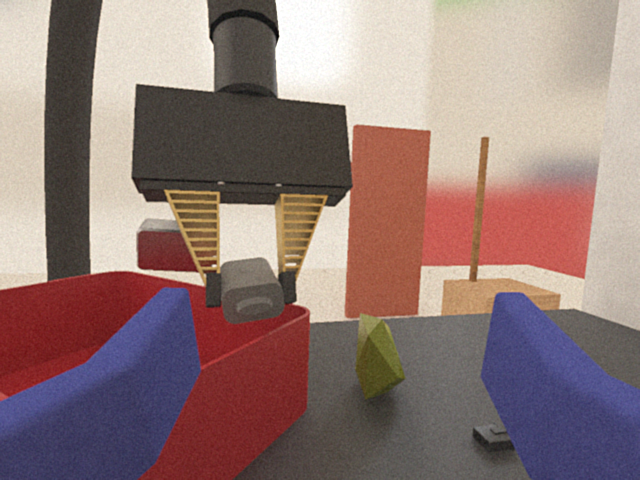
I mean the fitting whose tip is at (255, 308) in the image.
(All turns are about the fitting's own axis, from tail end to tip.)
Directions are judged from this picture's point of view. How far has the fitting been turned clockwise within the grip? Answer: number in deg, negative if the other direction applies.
-7
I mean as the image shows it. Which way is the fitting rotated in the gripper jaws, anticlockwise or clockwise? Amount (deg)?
Anticlockwise, 7 degrees
